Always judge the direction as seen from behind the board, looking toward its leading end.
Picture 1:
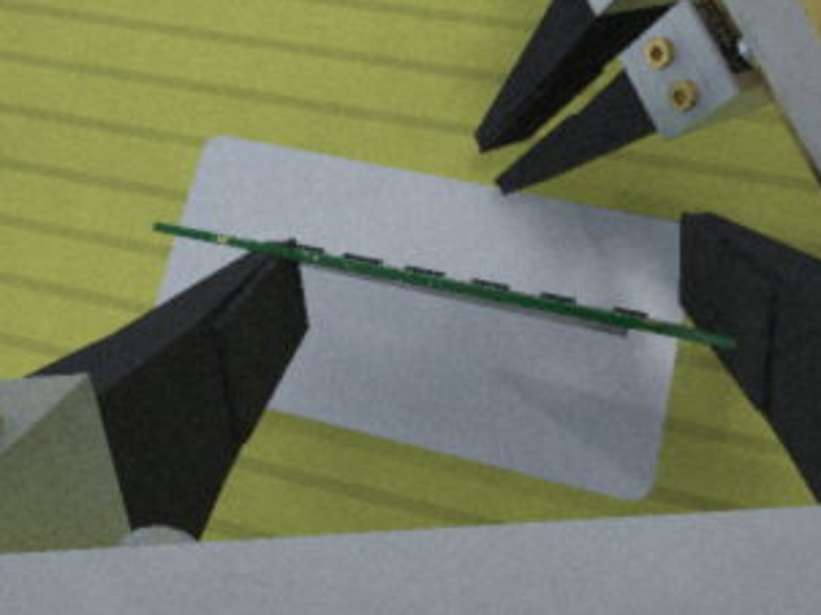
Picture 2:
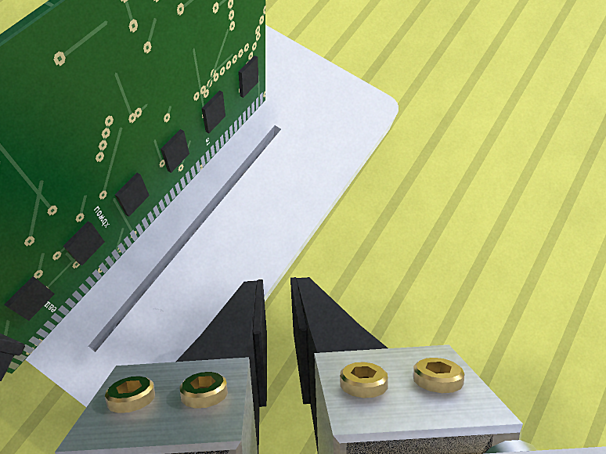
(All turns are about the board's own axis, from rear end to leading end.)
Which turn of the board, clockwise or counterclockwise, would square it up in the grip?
counterclockwise
